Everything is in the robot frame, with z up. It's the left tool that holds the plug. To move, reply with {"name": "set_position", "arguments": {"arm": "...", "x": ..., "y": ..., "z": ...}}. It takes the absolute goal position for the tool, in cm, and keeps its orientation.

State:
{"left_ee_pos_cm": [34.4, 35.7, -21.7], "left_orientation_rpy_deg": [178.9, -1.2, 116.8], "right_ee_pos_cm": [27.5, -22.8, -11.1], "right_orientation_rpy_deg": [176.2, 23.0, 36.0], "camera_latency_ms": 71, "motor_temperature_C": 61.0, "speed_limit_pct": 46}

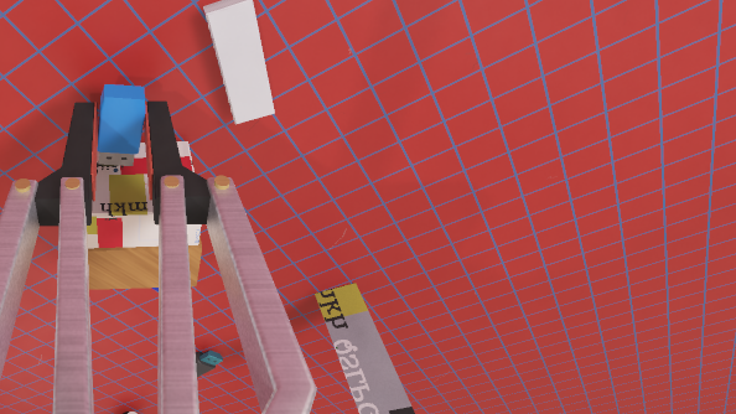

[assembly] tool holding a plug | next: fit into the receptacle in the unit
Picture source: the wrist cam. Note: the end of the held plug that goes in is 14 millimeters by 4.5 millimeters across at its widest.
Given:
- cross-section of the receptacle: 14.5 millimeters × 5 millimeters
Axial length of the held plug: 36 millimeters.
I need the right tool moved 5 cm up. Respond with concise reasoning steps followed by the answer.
Now at [27.5, -22.8, -11.1]
Move by [0.0, 0.0, 5.0]
x: 27.5 + 0.0 = 27.5
y: -22.8 + 0.0 = -22.8
z: -11.1 + 5.0 = -6.1
=> {"name": "set_position", "arguments": {"arm": "right", "x": 27.5, "y": -22.8, "z": -6.1}}
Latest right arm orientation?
[176.2, 23.0, 36.0]
